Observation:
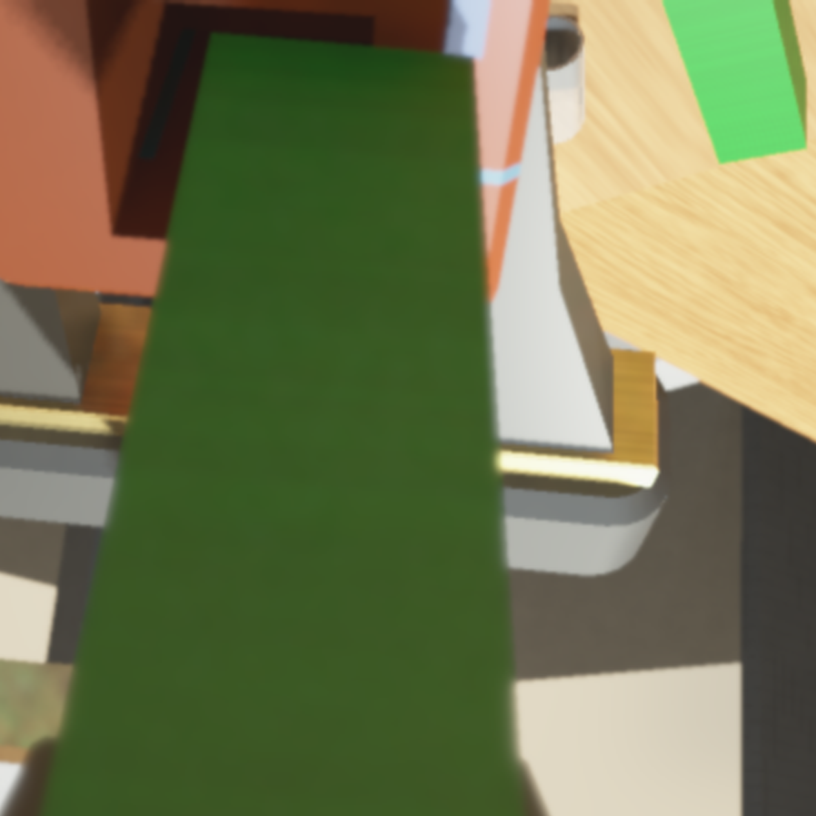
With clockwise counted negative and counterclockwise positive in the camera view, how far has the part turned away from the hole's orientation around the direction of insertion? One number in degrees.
-2.3°
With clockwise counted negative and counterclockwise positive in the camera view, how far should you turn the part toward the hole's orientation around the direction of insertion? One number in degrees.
+2.3°
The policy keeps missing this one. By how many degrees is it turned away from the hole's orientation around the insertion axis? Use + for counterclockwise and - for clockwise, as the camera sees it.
-2.3°
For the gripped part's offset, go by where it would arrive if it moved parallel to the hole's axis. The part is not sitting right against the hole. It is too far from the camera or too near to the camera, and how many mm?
Too near to the camera, by 2.8 mm.
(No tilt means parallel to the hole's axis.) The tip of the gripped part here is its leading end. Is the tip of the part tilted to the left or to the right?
The tip is tilted to the left.
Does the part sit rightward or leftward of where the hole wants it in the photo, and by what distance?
Rightward, 10.6 mm
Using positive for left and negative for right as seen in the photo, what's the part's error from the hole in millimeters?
-10.6 mm
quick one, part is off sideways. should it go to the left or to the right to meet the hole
to the left
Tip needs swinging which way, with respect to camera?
Toward the camera.
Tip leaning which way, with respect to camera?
Away from the camera.
